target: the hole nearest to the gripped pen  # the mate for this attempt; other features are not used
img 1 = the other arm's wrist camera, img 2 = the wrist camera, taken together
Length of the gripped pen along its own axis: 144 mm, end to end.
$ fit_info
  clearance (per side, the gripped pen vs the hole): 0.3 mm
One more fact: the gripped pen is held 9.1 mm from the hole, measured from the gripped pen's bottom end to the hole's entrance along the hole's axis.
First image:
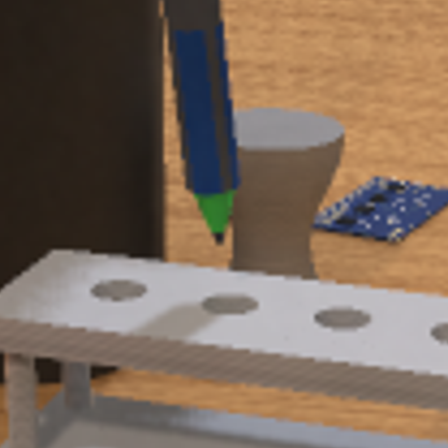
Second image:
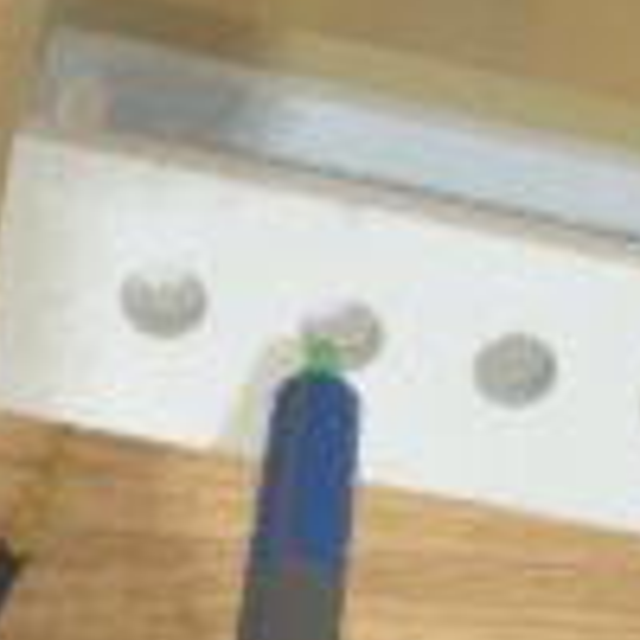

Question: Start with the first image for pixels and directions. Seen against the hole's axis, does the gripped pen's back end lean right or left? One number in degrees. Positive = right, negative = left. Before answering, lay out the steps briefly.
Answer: Leading end at [220, 244]
30 mm back along its center line: [200, 74]
If it were straight, that would be at [217, 69]
The difference has a component of 17.4 px left
At about 6.26 px/mm, that's 17.4 / 6.26 = 2.8 mm
Its back end leans asin(2.8 / 30) = 5° that way, so its leading end points right
Final answer: -5

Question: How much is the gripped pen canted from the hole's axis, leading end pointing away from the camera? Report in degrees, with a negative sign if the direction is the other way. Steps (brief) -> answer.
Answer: If it were straight, the gripped pen would be seen about 70° from end-on
It's seen about 66° from end-on
Its back end leans 70 - 66 = 4° closer to the camera, so its leading end points farther from the camera
Final answer: 4

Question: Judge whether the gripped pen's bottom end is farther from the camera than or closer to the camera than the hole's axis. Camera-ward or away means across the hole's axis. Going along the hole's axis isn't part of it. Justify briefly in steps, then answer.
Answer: The first image: leading end at [220, 244], hole at [229, 304]
The second image: leading end at [324, 345], hole at [341, 336]
Let g be the gap along the axis, d the offset away from the first image's camera, and s the offset to the right in the first image
s ≈ -1.5 mm
In the first image it looks 10.0 mm out along the axis: 0.93 g + 0.36 d = 10.0
In the second image it looks 0.9 mm out along the axis: 0.49 g - 0.87 d - 0.07 s = 0.9
Solving: g = 9.1 mm, d = 4.2 mm
Final answer: Farther

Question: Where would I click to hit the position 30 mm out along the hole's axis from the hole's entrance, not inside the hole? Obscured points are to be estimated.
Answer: [227, 131]

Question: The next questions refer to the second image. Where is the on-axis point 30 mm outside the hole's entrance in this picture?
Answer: [348, 490]

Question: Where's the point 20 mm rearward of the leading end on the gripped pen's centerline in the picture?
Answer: [309, 464]

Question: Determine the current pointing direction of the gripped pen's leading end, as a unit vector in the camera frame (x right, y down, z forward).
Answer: [0.07, -0.56, 0.82]

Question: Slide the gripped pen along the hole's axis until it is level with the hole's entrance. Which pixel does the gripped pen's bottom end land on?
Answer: [323, 304]

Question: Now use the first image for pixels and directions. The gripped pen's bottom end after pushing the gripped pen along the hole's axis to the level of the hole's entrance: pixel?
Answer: [220, 295]
